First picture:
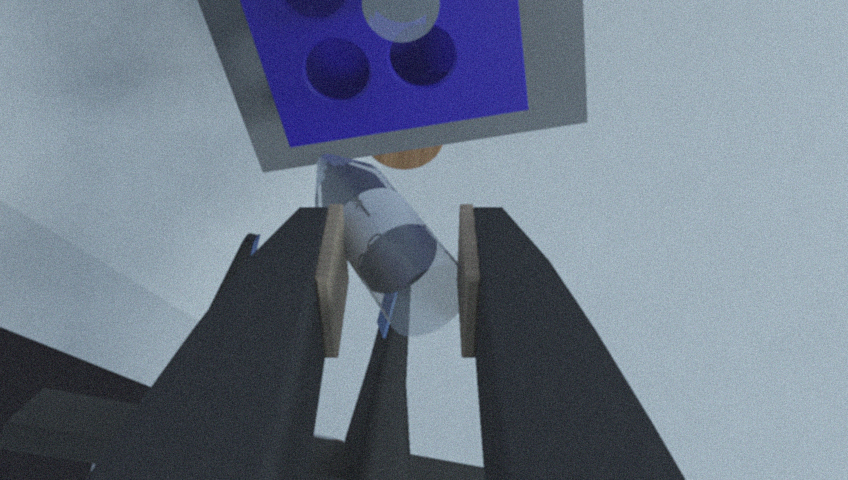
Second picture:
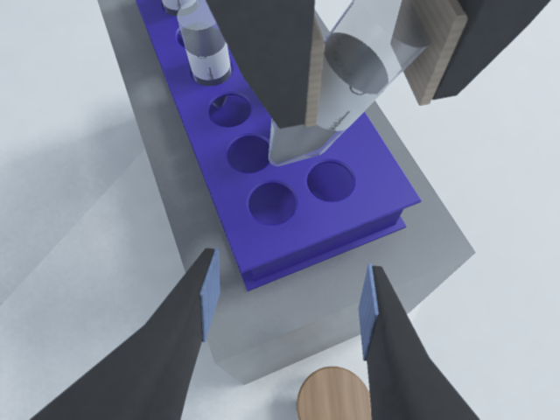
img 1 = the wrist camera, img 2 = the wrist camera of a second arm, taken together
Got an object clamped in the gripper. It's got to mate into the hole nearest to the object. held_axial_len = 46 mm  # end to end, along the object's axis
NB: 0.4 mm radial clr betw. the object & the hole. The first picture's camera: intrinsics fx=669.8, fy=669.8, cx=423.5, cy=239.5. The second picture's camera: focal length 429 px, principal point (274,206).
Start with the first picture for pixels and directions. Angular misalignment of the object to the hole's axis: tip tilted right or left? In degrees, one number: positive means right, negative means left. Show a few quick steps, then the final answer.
Tip at (325,161)
30 mm back along its center line: (388,244)
If it were straight, that would be at (303,251)
The difference has a component of 80.7 px right
At about 5.78 px/mm, that's 80.7 / 5.78 = 14.0 mm
Its rear end leans asin(14.0 / 30) = 28° that way, so its tip points left
Answer: -28

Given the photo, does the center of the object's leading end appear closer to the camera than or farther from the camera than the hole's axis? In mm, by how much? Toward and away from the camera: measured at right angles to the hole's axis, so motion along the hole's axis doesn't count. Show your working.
The first picture: tip at (325,161), hole at (337,71)
The second picture: tip at (275,160), hole at (272,202)
Let g be the gap along the axis, d the offset away from the first picture's camera, and s the offset to the right in the first picture
s ≈ 2.6 mm
In the first picture it looks 18.0 mm out along the axis: 0.41 g + 0.91 d - 0.02 s = 18.0
In the second picture it looks 10.4 mm out along the axis: 0.46 g - 0.87 d - 0.16 s = 10.4
Solving: g = 33.0 mm, d = 5.0 mm
Answer: 5.0 mm farther
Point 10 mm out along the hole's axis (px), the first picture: (332,89)
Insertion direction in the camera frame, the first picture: [0.01, -0.60, 0.80]
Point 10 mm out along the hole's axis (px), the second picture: (270,187)
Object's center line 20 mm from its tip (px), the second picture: (316,110)
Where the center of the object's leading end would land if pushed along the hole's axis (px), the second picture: (278,216)
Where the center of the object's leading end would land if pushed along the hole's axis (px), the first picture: (342,93)
